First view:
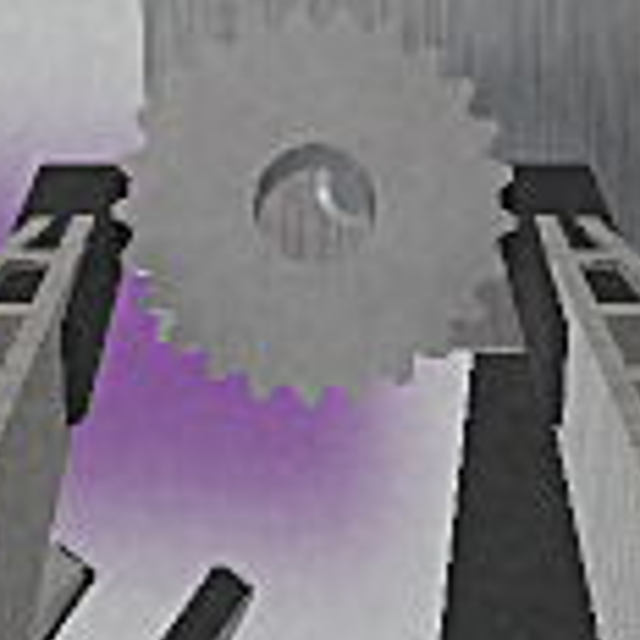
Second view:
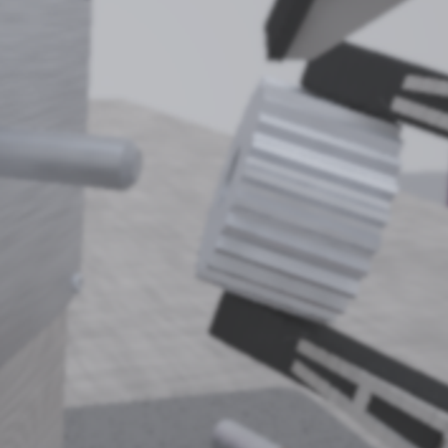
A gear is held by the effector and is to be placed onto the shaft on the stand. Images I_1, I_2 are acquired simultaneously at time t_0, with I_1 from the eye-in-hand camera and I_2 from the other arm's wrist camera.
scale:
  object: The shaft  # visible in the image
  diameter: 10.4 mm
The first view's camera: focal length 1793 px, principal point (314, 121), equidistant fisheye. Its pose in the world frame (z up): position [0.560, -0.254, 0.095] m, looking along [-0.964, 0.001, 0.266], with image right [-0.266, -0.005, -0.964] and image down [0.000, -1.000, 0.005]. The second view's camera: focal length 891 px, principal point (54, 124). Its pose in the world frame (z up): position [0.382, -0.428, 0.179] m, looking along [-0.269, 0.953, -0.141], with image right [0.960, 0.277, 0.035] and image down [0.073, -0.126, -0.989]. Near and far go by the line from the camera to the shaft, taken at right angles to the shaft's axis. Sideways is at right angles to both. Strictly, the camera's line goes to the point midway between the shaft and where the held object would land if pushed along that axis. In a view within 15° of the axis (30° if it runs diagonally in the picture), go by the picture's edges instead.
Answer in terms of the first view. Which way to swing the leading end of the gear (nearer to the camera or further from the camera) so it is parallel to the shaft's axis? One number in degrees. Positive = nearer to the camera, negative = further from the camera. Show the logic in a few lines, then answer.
Leading end at (314, 221)
20 mm back along its center line: (314, 207)
If it were straight, that would be at (261, 249)
The difference has a component of 62.9 px nearer to the camera
At about 9.54 px/mm, that's 62.9 / 9.54 = 6.6 mm
Its back end leans asin(6.6 / 20) = 19° that way, so its leading end points further from the camera
So: +19

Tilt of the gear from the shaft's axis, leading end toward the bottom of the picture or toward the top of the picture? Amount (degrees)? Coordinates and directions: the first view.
4° down

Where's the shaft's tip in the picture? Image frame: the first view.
(353, 187)

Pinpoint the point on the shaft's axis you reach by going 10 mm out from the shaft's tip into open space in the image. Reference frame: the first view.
(332, 198)

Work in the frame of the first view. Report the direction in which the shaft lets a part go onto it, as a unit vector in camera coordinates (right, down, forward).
[0.26, -0.09, 0.96]

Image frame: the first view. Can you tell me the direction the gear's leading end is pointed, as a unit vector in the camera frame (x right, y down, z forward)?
[0.00, 0.13, 0.99]

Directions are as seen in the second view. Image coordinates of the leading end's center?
(229, 176)

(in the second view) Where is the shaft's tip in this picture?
(138, 165)

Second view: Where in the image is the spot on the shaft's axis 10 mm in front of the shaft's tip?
(189, 171)

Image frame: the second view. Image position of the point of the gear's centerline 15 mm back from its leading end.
(309, 203)

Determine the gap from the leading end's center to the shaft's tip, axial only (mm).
17.8

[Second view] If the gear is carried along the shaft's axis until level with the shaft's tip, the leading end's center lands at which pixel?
(135, 166)

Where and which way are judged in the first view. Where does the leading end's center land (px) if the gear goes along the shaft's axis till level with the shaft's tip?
(354, 200)
